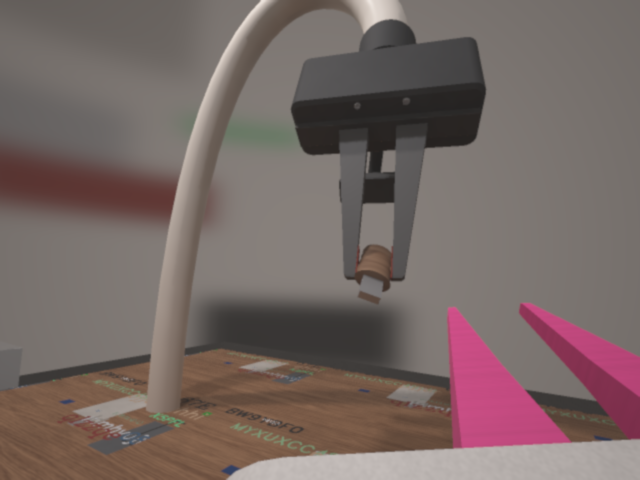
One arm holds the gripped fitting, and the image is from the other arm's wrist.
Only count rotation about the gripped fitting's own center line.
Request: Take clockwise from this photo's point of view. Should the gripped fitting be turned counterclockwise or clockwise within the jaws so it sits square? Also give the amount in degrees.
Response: Counterclockwise, 19.9°
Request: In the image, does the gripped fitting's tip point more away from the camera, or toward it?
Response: Toward
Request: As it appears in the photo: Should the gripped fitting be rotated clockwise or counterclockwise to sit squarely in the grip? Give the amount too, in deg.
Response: Counterclockwise, 19.9°
